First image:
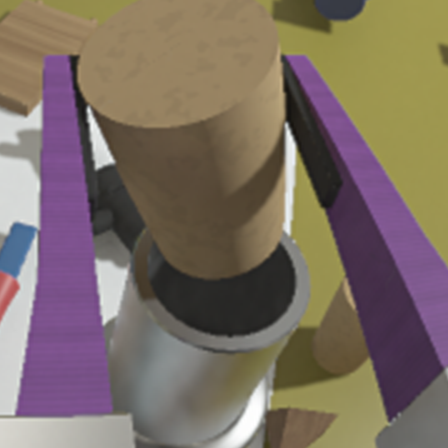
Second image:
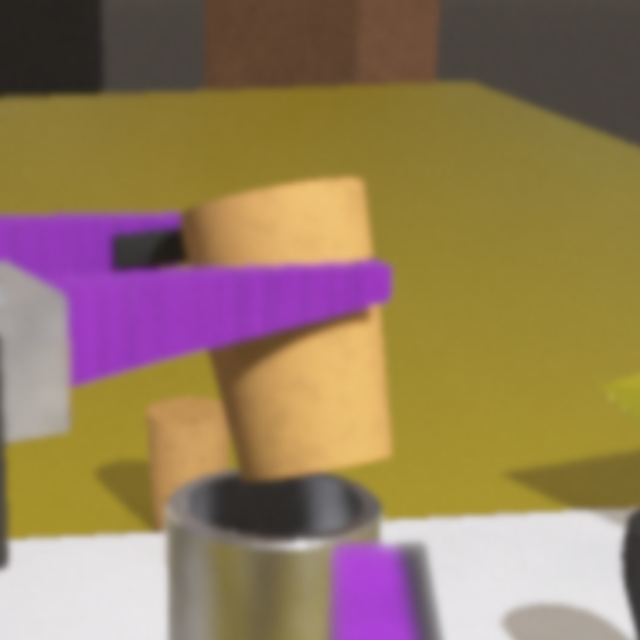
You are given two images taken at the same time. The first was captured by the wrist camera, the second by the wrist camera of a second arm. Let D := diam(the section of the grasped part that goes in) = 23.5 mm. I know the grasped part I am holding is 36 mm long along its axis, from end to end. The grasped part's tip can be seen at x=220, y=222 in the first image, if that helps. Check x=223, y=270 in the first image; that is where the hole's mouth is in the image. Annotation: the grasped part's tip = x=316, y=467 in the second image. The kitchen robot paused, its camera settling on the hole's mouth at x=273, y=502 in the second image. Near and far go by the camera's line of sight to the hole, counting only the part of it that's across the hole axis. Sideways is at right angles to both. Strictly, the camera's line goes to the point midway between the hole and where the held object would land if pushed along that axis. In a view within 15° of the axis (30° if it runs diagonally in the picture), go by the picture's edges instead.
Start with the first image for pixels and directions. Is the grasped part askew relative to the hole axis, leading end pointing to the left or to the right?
right
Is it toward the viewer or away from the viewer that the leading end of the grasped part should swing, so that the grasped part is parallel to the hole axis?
toward
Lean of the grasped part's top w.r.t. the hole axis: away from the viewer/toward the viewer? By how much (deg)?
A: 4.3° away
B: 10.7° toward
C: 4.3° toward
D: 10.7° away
B
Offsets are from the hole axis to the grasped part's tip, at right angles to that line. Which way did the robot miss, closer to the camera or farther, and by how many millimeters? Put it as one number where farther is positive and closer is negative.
+5.8 mm
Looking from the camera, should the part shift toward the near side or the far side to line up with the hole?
Near side
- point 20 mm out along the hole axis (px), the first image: x=256, y=184
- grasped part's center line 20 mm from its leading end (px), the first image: x=199, y=139
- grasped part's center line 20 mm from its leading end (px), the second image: x=291, y=320
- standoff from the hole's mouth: 3.8 mm
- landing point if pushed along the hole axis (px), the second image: x=316, y=494
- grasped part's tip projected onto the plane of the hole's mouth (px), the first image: x=214, y=237
